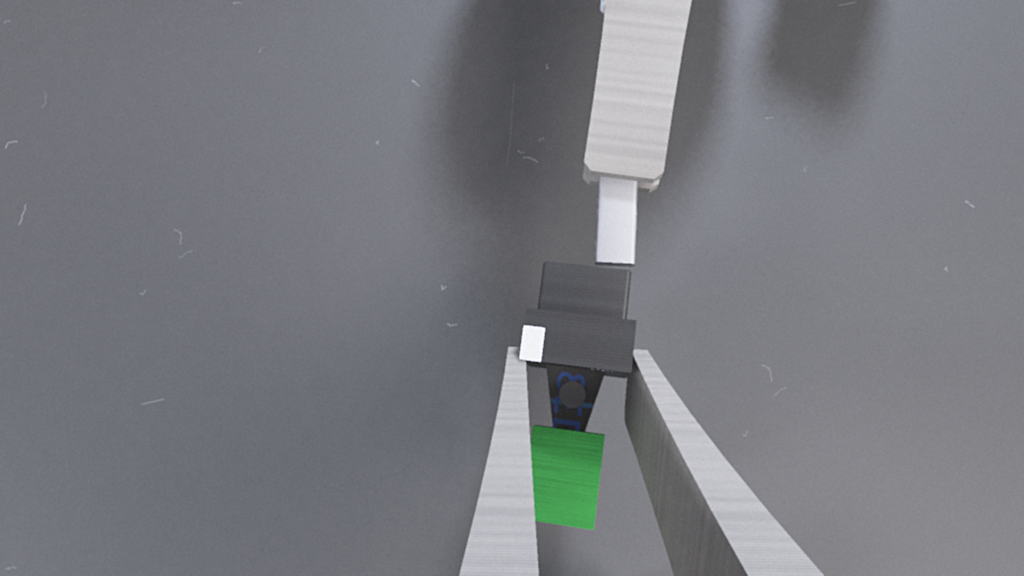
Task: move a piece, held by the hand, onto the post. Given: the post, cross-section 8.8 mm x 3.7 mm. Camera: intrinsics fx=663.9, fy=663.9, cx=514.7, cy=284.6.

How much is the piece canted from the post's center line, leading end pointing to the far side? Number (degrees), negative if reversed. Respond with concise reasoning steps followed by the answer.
If it were straight, the piece would be seen about 78° from end-on
It's seen about 78° from end-on
Its rear end leans 78 - 78 = 0°
Final answer: 0

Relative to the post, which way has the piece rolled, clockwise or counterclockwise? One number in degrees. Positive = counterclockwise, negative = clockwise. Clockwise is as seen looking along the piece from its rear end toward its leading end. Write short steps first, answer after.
Across its leading end, its midline runs from [545, 267] to [630, 276]
Matched to the post, that would run from [545, 267] to [629, 276]
So it's rolled about 2° counterclockwise
Final answer: 2

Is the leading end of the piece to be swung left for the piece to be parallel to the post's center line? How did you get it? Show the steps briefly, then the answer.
Leading end at [587, 272]
50 mm back along its center line: [560, 504]
If it were straight, that would be at [576, 506]
The difference has a component of 15.6 px left
At about 4.82 px/mm, that's 15.6 / 4.82 = 3.2 mm
Its rear end leans asin(3.2 / 50) = 4° that way, so its leading end points right
Final answer: yes

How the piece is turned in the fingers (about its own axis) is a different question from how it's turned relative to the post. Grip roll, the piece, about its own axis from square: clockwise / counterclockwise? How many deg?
7° counterclockwise

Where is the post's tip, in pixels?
[614, 264]

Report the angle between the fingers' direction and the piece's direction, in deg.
64

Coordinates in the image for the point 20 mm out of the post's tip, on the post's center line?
[611, 354]

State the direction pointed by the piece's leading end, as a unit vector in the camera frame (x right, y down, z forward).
[0.13, -0.98, 0.17]

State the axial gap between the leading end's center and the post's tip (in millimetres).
2.1

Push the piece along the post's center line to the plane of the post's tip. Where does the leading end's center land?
[587, 263]
